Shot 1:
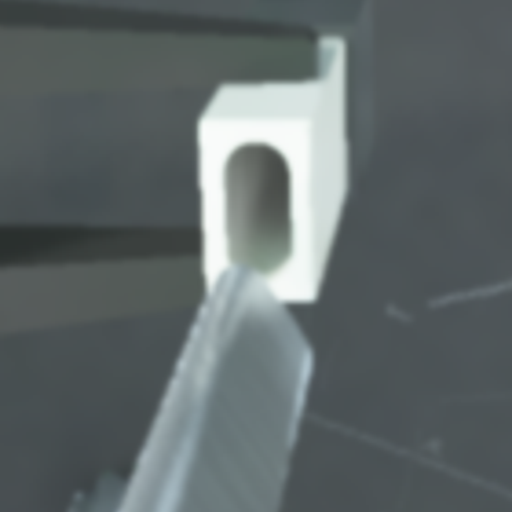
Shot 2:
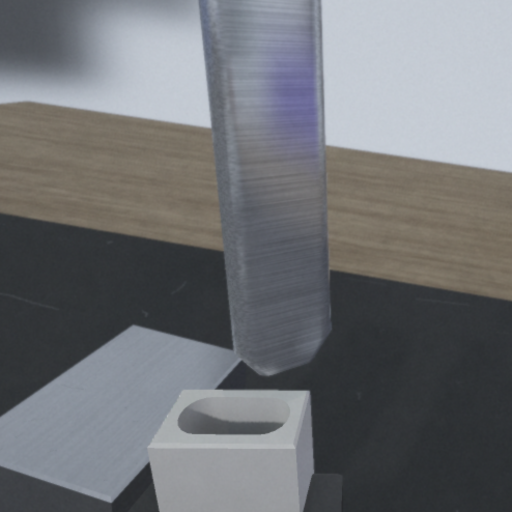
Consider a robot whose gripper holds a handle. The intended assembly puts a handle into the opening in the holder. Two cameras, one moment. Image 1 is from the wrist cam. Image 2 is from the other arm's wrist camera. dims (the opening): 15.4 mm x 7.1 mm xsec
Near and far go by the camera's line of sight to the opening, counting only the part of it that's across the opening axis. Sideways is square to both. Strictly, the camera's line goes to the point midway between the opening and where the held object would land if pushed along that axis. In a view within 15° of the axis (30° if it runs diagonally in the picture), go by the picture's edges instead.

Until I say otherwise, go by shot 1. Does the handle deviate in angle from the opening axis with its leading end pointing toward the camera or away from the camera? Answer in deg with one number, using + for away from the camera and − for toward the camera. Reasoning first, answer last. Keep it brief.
If it were straight, the handle would be seen about 24° from end-on
It's seen about 24° from end-on
Its rear end leans 24 - 24 = 0°
=> 0
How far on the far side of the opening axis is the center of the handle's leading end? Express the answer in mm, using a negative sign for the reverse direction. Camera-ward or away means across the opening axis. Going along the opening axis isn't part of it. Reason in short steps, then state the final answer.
Shot 1: leading end at (267, 307), opening at (258, 212)
Shot 2: leading end at (286, 363), opening at (234, 414)
Let g be the gap along the axis, d the offset away from shot 1's camera, and s the offset to the right in shot 1
s ≈ 4.2 mm
In shot 1 it looks 8.3 mm out along the axis: 0.36 g + 0.93 d - 0.03 s = 8.3
In shot 2 it looks 5.0 mm out along the axis: 0.76 g - 0.44 d + 0.47 s = 5.0
Solving: g = 7.5 mm, d = 6.1 mm
=> 6.1
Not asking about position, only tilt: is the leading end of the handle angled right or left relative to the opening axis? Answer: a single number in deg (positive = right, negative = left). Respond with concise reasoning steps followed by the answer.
Leading end at (267, 307)
30 mm back along its center line: (223, 450)
If it were straight, that would be at (217, 450)
The difference has a component of 5.4 px right
At about 12.37 px/mm, that's 5.4 / 12.37 = 0.4 mm
Its rear end leans asin(0.4 / 30) = 1° that way, so its leading end points left
=> -1
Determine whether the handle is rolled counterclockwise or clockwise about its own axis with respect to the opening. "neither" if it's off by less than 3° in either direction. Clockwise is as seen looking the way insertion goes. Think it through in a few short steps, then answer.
Across its leading end, its midline runs from (245, 274) to (288, 338)
Matched to the opening, that would run from (265, 269) to (268, 344)
So it's rolled about 31° counterclockwise
=> counterclockwise
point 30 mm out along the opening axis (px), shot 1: (208, 330)
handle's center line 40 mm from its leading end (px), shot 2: (267, 63)
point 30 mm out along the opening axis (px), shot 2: (212, 214)
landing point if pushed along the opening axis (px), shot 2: (288, 406)
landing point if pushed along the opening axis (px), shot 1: (277, 278)
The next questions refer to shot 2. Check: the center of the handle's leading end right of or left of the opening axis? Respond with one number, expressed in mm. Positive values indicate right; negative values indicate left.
7.4
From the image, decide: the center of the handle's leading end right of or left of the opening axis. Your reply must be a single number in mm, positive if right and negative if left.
7.4
